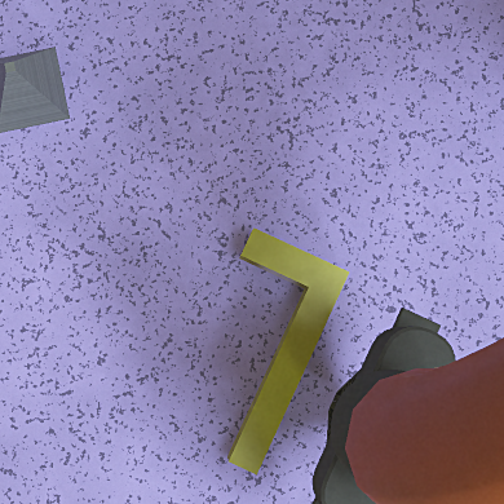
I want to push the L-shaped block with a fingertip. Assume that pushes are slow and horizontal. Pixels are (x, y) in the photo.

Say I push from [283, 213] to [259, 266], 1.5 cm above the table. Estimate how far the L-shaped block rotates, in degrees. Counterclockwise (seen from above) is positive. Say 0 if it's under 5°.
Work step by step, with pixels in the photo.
In the photo, it goes mostly down.
The center of mass is at [285, 338].
The push's line passes left of the center of mass.
Pushing down, left of the center of mass, turns it counterclockwise.
Answer: 10
